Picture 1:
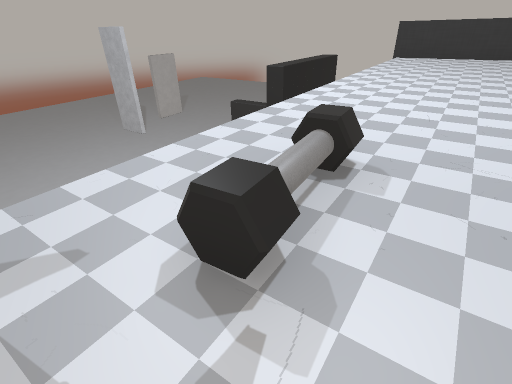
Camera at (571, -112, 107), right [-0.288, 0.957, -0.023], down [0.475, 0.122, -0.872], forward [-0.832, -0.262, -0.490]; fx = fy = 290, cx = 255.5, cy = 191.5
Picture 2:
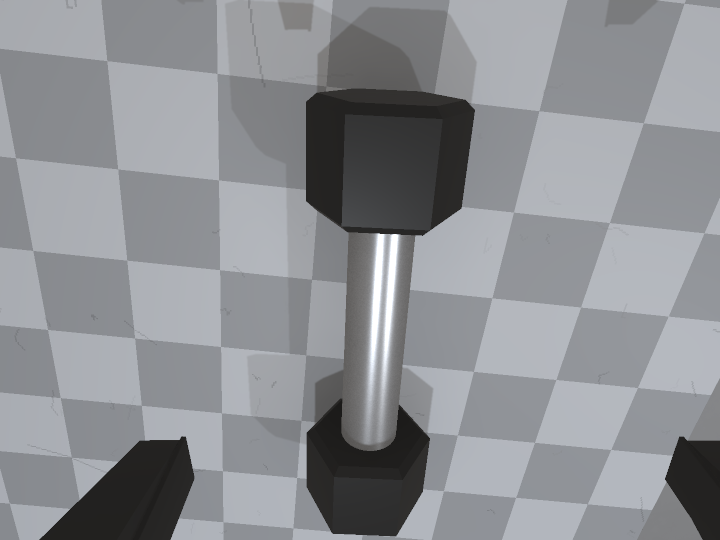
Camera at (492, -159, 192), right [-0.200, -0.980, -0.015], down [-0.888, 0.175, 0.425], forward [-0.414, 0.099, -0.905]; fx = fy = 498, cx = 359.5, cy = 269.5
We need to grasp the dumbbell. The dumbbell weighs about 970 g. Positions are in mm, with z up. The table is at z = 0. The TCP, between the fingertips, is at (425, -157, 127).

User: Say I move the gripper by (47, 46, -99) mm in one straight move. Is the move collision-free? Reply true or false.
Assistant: false

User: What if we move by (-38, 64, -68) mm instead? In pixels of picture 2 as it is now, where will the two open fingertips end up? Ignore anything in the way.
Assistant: (115, 413) and (357, 412)

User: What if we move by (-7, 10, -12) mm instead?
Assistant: (172, 444) and (582, 445)
